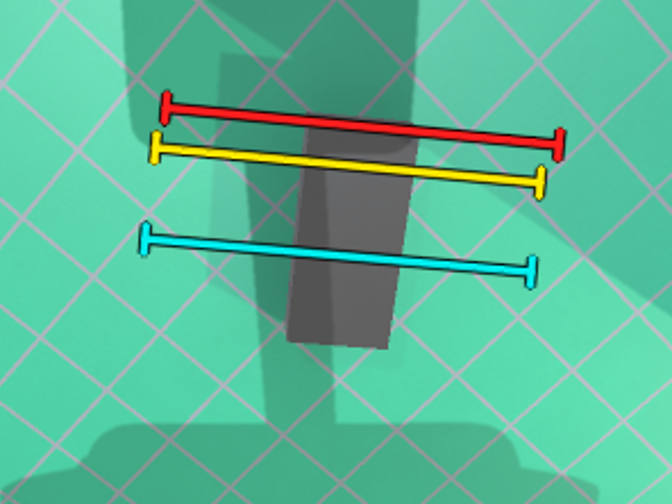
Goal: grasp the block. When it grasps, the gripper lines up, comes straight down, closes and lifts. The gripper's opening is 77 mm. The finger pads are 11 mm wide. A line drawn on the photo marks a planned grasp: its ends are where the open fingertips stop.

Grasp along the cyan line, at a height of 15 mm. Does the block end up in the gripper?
No
